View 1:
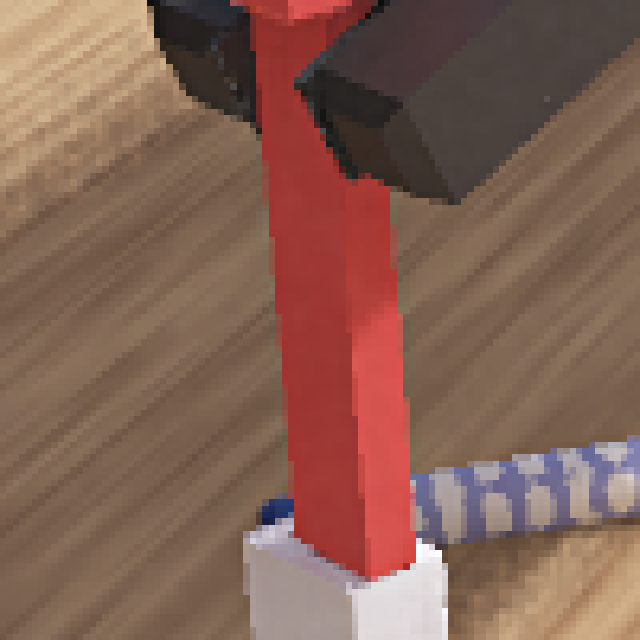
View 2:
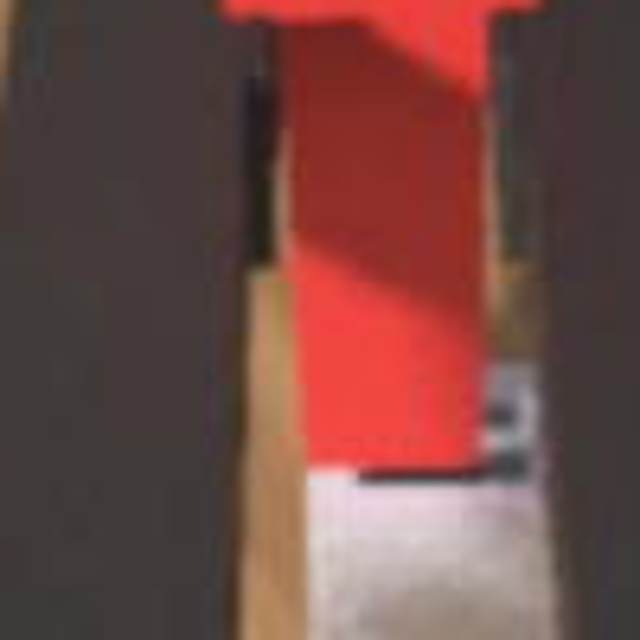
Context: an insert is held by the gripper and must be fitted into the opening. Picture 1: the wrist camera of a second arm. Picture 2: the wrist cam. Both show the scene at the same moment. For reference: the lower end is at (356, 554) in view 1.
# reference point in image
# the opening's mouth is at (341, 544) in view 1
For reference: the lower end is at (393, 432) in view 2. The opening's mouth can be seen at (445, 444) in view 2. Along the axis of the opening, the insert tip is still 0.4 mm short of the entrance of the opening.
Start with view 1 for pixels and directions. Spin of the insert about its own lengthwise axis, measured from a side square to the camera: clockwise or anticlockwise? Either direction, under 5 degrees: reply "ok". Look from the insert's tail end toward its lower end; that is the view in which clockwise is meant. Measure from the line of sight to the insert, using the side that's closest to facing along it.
anticlockwise
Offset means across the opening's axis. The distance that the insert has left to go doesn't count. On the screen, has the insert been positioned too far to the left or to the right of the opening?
It has been positioned too far to the right.
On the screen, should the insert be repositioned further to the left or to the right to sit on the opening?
It should be repositioned further to the left.
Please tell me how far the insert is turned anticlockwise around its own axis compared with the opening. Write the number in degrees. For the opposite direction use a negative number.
0.0
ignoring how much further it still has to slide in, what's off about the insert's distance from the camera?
it's too close
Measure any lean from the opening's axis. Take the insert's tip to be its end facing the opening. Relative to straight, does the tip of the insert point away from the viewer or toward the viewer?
away
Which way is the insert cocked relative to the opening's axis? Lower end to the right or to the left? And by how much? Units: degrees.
left, 0.4 degrees
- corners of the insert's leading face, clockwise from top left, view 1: (296, 543), (342, 524), (416, 564), (370, 584)
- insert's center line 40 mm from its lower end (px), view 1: (320, 100)
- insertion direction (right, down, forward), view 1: [0.07, 0.94, 0.34]
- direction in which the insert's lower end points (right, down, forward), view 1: [0.06, 0.93, 0.37]
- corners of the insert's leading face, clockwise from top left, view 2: (304, 397), (480, 390), (484, 467), (304, 473)
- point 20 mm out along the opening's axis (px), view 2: (457, 259)
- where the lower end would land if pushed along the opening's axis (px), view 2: (393, 435)
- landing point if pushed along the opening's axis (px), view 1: (356, 558)
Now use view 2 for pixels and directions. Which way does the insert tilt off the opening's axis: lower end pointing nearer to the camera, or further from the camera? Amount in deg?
nearer, 0.8 degrees
